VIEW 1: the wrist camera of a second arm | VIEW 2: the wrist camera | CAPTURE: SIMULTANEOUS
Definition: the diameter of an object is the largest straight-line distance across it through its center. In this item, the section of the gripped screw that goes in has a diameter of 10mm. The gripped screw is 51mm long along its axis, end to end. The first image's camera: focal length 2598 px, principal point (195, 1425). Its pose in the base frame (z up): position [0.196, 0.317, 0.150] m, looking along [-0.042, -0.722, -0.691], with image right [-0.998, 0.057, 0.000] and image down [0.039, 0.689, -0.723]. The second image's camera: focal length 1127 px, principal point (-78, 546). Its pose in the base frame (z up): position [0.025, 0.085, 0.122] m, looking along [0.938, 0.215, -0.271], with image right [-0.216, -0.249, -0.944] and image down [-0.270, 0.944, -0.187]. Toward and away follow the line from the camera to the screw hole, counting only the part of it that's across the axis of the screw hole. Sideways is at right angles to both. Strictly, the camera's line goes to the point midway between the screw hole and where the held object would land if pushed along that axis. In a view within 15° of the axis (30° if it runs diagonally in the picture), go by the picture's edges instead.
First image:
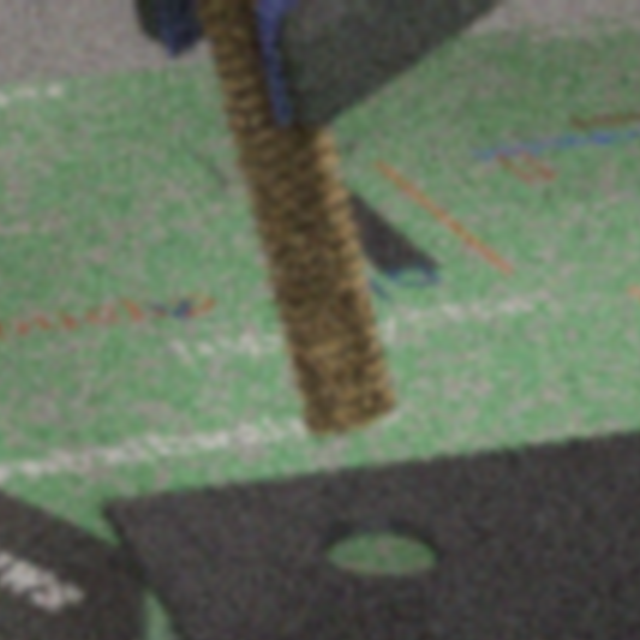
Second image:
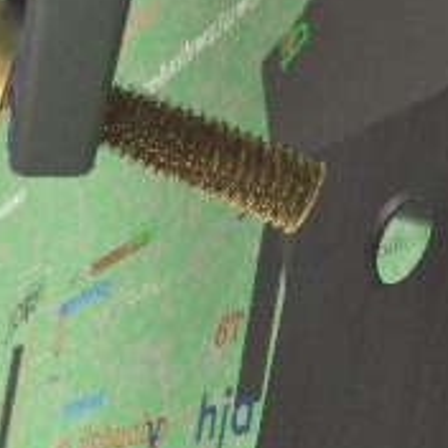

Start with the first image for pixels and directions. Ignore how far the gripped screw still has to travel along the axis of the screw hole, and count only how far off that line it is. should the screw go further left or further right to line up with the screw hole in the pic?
further right
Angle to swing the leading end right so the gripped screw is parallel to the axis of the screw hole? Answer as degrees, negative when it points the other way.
-17
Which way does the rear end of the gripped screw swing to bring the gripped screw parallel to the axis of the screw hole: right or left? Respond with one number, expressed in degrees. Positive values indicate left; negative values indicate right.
-17
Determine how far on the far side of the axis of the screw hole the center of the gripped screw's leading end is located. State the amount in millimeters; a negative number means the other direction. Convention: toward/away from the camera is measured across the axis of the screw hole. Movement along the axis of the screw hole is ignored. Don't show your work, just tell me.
1.7
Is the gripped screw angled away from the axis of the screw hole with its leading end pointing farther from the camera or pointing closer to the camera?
closer
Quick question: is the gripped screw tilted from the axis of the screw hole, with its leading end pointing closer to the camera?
yes
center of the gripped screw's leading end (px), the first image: (351, 419)
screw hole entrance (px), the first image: (382, 544)
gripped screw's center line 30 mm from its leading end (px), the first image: (272, 101)
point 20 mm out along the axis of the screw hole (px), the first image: (392, 348)
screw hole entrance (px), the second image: (396, 239)
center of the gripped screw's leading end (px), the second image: (308, 198)
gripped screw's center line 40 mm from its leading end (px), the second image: (26, 79)
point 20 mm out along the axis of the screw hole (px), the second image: (264, 198)
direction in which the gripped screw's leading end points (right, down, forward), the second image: [0.92, 0.38, 0.03]
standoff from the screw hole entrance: 12.2 mm
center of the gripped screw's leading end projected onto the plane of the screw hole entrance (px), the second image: (385, 223)
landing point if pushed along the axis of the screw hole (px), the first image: (346, 536)
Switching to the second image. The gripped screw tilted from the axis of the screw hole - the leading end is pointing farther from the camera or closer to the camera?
closer
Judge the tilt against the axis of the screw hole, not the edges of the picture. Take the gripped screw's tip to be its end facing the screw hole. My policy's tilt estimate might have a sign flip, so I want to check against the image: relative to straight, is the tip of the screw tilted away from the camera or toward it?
The tip is tilted toward the camera.
